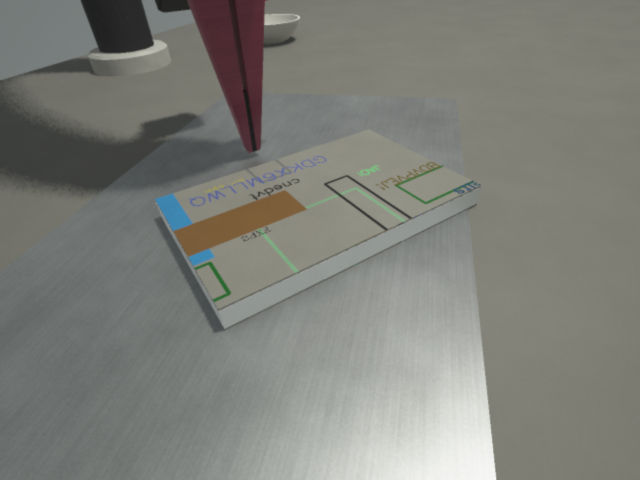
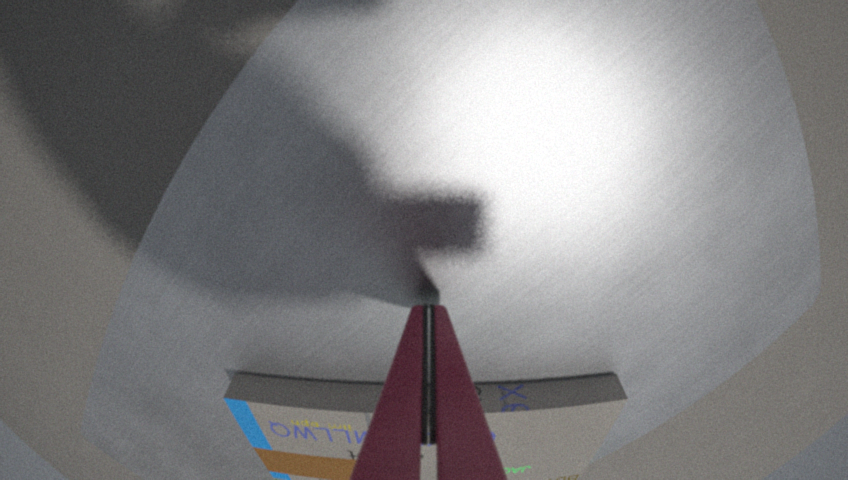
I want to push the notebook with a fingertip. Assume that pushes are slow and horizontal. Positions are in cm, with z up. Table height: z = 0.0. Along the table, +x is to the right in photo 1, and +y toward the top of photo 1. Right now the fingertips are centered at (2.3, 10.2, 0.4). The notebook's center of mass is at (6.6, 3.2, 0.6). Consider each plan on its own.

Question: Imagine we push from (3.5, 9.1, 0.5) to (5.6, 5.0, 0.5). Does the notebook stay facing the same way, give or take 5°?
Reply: Yes.

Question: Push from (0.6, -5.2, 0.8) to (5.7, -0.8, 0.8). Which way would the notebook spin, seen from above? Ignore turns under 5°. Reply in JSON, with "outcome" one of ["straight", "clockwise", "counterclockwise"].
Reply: {"outcome": "counterclockwise"}

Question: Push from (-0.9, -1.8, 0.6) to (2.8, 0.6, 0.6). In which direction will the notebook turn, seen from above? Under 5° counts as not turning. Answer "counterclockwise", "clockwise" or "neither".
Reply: neither

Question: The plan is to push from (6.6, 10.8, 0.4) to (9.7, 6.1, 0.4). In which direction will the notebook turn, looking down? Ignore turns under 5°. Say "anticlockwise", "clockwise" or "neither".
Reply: clockwise

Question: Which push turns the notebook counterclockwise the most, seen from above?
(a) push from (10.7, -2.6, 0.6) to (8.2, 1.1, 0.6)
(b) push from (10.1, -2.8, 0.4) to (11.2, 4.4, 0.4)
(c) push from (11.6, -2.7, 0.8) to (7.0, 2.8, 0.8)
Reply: (b)

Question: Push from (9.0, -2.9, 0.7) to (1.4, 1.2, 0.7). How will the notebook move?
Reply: It slides, and turns clockwise by about 35° (seen from above).

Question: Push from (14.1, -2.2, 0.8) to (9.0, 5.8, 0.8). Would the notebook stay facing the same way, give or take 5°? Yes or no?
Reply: No

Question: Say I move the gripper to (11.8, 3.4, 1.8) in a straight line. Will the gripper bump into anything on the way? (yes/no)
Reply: yes

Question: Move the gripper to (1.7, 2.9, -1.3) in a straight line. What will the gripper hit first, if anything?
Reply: The table

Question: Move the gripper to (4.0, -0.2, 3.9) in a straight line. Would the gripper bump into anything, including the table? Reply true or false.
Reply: false
